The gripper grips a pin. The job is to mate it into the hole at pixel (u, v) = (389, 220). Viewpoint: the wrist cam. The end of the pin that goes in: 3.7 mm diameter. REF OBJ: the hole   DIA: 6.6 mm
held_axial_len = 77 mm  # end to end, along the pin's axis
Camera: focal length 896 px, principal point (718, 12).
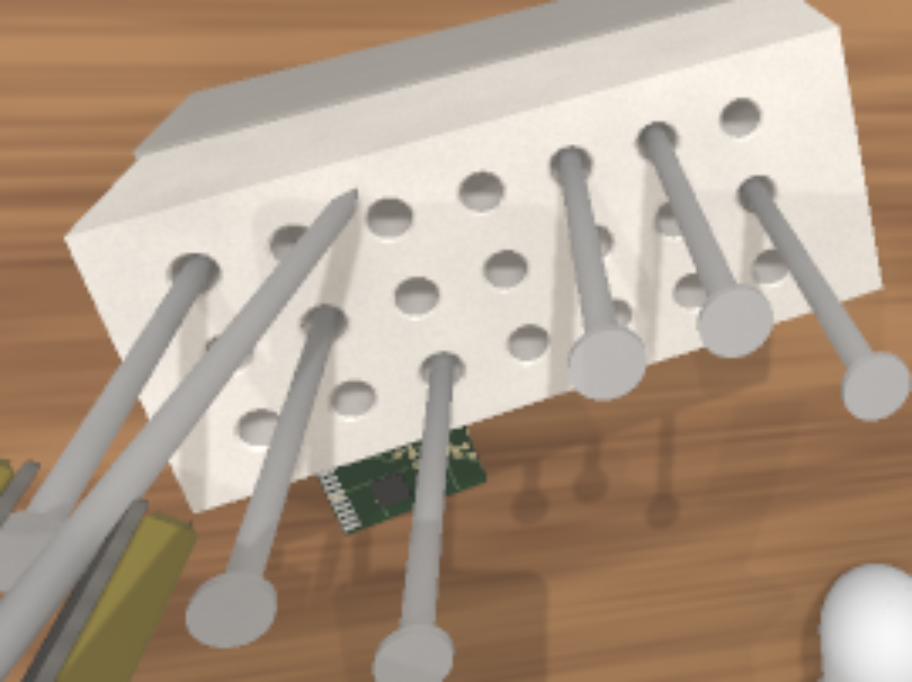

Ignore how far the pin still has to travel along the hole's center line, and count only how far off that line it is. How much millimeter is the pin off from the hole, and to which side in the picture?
6 mm to the left

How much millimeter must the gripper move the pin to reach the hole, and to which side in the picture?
6 mm to the right

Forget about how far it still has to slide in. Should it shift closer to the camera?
No

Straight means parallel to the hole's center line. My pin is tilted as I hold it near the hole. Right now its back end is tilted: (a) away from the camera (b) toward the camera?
a

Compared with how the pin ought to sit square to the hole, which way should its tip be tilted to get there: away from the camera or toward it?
Away from the camera

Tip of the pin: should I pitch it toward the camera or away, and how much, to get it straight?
Away, 6.1°

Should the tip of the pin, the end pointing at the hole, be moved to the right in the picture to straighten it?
No
